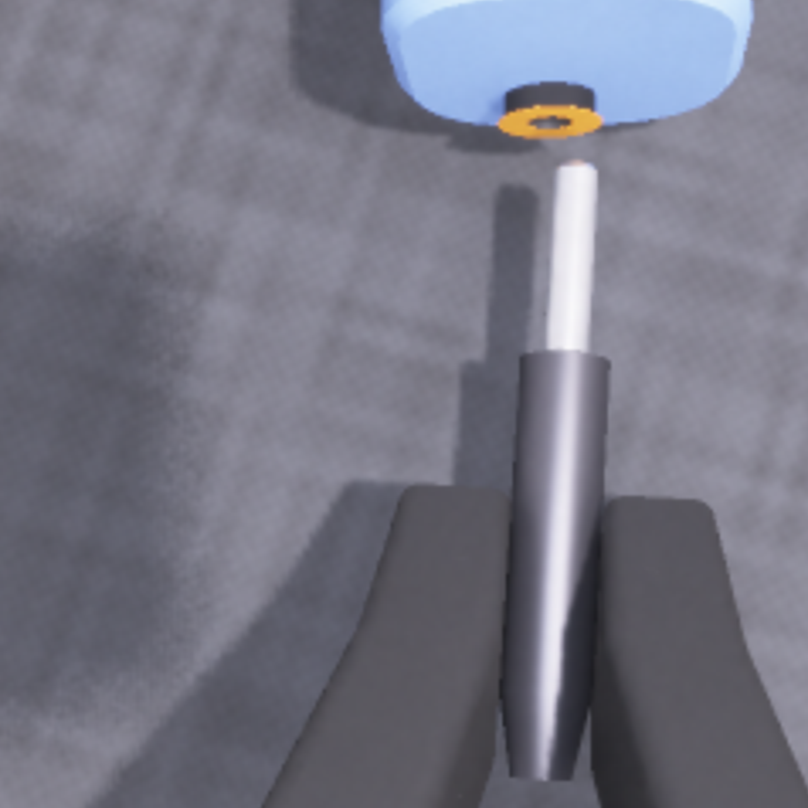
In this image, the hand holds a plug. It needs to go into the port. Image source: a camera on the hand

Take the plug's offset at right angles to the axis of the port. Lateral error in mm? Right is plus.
2.3 mm
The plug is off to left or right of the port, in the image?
Right
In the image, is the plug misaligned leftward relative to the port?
No
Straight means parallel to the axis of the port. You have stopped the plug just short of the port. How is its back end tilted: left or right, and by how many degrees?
Left, 5.3°
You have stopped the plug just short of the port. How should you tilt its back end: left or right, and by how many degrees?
Right, 5.3°
